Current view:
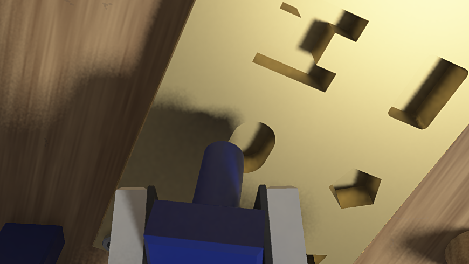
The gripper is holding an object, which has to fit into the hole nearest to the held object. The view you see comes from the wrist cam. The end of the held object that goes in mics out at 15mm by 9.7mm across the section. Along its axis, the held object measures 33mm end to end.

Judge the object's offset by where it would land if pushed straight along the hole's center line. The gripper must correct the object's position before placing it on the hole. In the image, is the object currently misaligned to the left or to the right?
To the left

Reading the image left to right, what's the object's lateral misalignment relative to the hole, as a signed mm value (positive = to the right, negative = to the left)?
-6.5 mm

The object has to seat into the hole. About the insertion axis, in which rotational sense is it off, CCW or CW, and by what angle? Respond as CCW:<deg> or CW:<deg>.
CCW:24

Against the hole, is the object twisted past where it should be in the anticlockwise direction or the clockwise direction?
anticlockwise

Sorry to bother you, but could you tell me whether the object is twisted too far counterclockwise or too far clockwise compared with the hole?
Counterclockwise

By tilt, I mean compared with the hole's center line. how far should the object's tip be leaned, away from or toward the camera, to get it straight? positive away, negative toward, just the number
+7°

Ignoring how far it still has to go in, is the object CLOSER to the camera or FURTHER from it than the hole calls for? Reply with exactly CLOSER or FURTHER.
CLOSER

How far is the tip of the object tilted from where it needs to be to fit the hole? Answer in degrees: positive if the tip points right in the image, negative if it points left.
+6°

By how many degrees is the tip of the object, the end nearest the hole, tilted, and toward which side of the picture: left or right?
6° to the right

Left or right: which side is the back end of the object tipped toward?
Left
